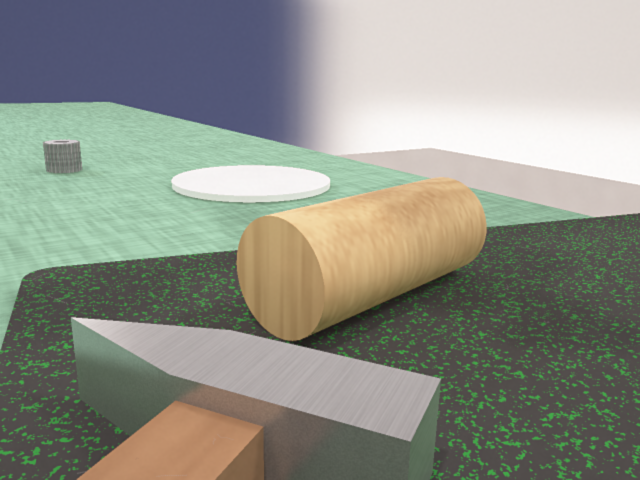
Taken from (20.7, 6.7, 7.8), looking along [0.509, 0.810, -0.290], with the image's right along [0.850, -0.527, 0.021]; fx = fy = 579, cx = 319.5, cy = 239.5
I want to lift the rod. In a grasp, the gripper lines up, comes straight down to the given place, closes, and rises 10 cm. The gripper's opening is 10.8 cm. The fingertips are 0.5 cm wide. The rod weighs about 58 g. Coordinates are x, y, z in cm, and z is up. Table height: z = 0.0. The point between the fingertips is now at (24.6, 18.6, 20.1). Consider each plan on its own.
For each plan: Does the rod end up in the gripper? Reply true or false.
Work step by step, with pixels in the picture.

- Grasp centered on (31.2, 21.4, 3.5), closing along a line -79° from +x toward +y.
Open fingertips: (253, 179) and (506, 244)
Their height above the table: 3.5 cm
Way in: clear.
The fingers overlap it by 0.2 cm from their tips.
They meet a corner or a slope.
That's too steep for friction to hold.
Answer: false

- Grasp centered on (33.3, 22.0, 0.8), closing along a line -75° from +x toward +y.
Open fingertips: (285, 237) and (533, 313)
Their height above the table: 0.8 cm
Way in: clear.
The fingers overlap it by 2.9 cm from their tips.
Width at the pads: 3.6 cm
Once gripped, the pads press on it head-on.
Weight: about 58 g
Center of mass: (373, 246), 1.0 cm horizontally from the middle of where it's gripped
The pads can hold that.
Answer: true

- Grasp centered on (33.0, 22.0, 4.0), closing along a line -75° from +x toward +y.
Open fingertips: (280, 162) and (542, 211)
Their height above the table: 4.0 cm
Way in: clear.
Between the pads: nothing. They close 0.3 cm short of it.
Answer: false

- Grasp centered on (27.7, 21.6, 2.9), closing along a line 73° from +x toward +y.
Open fingertips: (230, 195) and (292, 306)
Their height above the table: 2.9 cm
Way in: clear.
The fingers overlap it by 0.6 cm from their tips.
They meet a corner or a slope.
That's too steep for friction to hold.
Answer: false

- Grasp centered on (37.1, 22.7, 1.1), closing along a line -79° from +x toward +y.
Open fingertips: (355, 215) and (587, 278)
Their height above the table: 1.1 cm
Way in: clear.
The fingers overlap it by 1.7 cm from their tips.
They only catch its edge, so the first finger pushes it aside.
Answer: false

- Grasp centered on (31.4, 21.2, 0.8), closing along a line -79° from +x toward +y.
Open fingertips: (260, 247) and (507, 342)
Their height above the table: 0.8 cm
Way in: clear.
The fingers overlap it by 2.9 cm from their tips.
Width at the pads: 3.7 cm
Once gripped, the pads press on it about 5° from head-on.
Weight: about 58 g
Center of mass: (373, 246), 1.0 cm horizontally from the middle of where it's gripped
The pads can hold that.
Answer: true

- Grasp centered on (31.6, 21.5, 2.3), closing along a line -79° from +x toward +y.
Open fingertips: (261, 208) and (510, 284)
Their height above the table: 2.3 cm
Way in: clear.
The fingers overlap it by 1.4 cm from their tips.
Width at the pads: 3.5 cm
Once gripped, the pads press on it about 15° from head-on.
Weight: about 58 g
Center of mass: (373, 246), 0.8 cm horizontally from the middle of where it's gripped
The pads can hold that.
Answer: true

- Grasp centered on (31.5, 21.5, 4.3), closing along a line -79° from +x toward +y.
Open fingertips: (257, 157) and (514, 210)
Their height above the table: 4.3 cm
Way in: clear.
Between the pads: nothing. They close 0.6 cm short of it.
Answer: false
